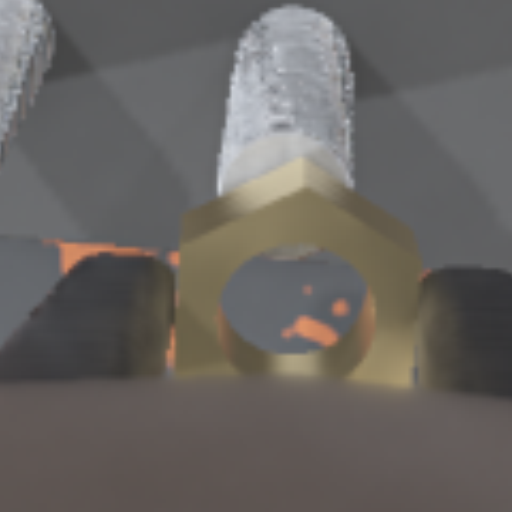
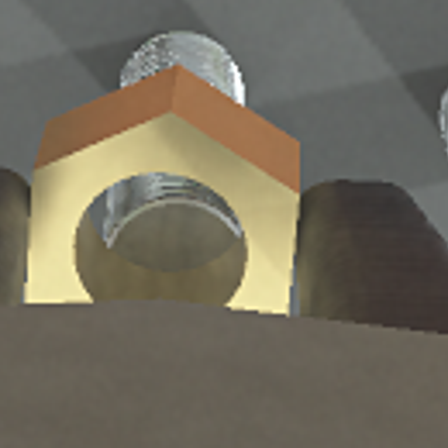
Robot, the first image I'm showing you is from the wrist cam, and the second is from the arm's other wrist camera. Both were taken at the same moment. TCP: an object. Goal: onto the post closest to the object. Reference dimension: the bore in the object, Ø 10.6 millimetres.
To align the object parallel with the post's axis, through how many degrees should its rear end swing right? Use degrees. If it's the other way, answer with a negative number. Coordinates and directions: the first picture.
-2

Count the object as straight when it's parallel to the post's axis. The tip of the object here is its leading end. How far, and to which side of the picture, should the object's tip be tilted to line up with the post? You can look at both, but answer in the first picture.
2° to the right

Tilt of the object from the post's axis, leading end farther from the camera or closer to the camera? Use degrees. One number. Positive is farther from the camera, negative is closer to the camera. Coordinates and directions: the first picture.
3

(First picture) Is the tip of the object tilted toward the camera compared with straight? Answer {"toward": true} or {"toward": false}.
{"toward": false}

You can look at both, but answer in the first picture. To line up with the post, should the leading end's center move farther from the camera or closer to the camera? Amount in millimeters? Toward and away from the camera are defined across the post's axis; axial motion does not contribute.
5.7 mm closer
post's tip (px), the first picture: [284, 197]
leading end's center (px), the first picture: [292, 283]
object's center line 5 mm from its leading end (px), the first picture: [294, 304]
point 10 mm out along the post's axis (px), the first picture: [282, 244]
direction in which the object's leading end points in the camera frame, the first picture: [0.02, -0.28, 0.96]
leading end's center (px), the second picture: [168, 196]
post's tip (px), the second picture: [176, 267]
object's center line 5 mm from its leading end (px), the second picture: [163, 229]
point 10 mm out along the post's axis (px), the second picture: [175, 328]
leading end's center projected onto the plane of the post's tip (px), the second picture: [168, 186]
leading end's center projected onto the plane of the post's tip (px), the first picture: [292, 273]
